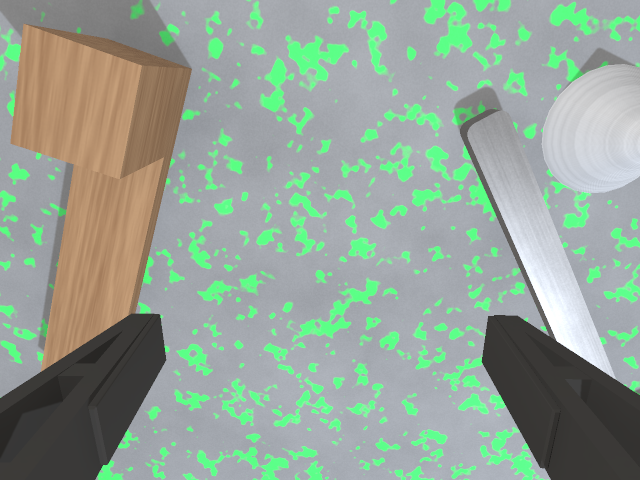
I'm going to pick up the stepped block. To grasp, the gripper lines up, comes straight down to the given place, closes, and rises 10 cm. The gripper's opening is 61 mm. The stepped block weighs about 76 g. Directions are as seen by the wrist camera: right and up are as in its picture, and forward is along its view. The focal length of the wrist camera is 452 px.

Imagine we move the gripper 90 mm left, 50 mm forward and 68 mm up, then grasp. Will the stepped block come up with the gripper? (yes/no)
no

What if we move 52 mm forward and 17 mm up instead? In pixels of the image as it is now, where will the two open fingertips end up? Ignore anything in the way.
(222, 244) and (421, 245)

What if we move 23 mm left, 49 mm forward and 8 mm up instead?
(143, 274) and (347, 275)

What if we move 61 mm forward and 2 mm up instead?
(228, 292) and (416, 293)

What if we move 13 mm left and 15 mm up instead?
(93, 258) and (413, 259)
